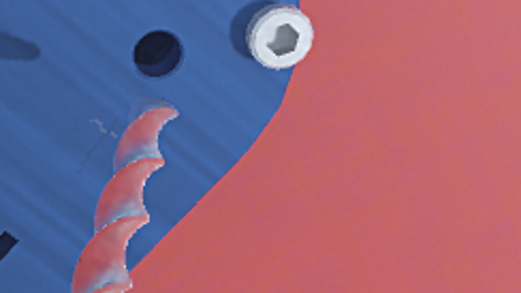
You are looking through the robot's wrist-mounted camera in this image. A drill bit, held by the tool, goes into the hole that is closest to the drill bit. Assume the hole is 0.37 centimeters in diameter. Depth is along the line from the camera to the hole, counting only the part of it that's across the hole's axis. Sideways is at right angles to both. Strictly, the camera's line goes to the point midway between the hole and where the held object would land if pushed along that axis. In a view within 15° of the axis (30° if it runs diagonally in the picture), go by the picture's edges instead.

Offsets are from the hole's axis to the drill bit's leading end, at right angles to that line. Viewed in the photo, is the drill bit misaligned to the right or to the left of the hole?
Left

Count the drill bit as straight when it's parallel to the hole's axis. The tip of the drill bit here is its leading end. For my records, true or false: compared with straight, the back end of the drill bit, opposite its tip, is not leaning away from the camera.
True

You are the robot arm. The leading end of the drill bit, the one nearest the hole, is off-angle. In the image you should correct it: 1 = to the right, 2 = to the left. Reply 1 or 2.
2
